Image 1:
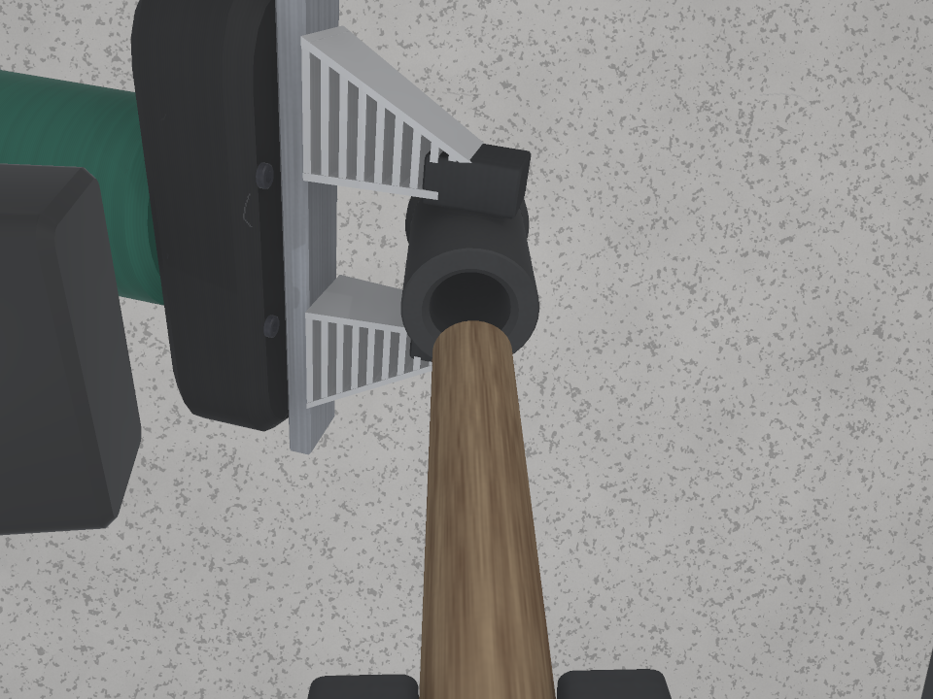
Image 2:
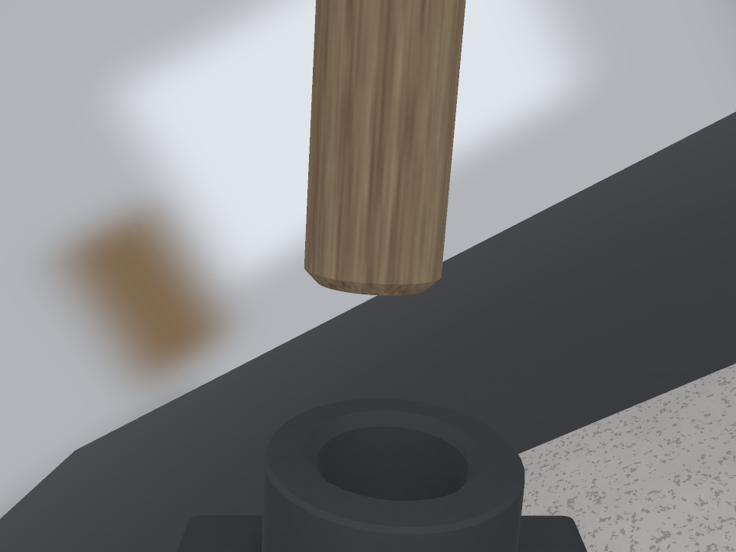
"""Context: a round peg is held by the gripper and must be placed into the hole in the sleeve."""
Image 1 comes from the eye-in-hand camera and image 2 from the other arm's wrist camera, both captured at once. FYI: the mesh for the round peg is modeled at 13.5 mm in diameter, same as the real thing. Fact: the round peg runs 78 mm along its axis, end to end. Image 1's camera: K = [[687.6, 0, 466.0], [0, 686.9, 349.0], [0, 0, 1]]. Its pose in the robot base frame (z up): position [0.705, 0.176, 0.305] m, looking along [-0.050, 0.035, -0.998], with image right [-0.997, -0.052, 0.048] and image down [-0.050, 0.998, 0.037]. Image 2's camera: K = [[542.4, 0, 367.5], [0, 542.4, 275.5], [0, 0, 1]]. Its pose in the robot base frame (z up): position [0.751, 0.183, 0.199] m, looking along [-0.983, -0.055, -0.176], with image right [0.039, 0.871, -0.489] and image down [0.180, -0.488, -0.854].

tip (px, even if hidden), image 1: (472,349)
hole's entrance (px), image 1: (470,312)
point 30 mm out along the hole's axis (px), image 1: (473,409)
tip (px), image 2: (371,283)
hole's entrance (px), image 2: (393,448)
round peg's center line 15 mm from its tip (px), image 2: (382,128)
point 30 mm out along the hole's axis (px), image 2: (410,159)
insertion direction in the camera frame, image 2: [-0.05, 0.98, 0.18]
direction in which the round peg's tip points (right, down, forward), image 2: [-0.06, 0.98, 0.17]
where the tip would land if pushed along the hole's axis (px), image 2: (363,448)
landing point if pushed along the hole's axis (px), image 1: (470,298)

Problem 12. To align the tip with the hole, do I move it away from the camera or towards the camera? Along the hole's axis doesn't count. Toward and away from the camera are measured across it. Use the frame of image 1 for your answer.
away

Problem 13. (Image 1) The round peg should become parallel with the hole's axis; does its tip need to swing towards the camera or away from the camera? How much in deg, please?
1 deg away

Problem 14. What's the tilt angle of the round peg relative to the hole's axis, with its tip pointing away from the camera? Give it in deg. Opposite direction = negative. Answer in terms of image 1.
-1

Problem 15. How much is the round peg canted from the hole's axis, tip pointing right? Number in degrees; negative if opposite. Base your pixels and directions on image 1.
0
